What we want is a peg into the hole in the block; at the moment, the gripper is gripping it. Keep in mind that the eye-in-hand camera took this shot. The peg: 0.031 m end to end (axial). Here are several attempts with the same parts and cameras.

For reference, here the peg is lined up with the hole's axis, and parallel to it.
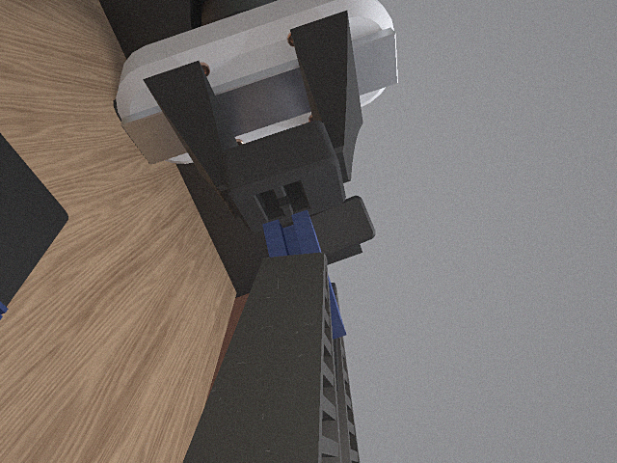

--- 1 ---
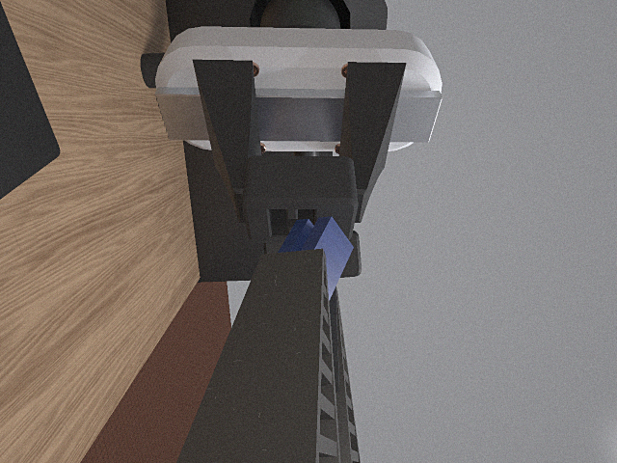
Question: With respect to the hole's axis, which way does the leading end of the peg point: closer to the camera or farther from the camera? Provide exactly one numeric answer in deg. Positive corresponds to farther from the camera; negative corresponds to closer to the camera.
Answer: 0
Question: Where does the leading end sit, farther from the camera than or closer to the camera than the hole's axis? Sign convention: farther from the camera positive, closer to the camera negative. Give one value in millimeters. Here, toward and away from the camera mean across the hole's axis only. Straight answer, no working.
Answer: -2.7
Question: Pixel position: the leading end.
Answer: (325, 233)
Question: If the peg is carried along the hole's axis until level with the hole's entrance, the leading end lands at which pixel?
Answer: (324, 218)
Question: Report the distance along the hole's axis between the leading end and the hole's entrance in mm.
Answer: 5.2 mm
